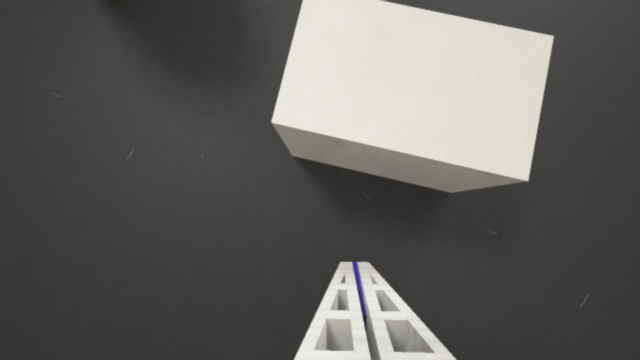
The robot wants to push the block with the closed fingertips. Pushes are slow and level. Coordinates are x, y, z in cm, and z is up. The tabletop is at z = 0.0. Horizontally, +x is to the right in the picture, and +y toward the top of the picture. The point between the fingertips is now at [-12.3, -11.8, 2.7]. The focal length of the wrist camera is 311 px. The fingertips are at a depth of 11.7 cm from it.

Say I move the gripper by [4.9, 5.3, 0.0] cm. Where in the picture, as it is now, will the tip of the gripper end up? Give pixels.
[480, 138]

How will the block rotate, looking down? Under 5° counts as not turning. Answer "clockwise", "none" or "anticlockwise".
anticlockwise

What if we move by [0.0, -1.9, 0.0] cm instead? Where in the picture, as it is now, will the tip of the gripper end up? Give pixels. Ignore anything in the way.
[354, 329]
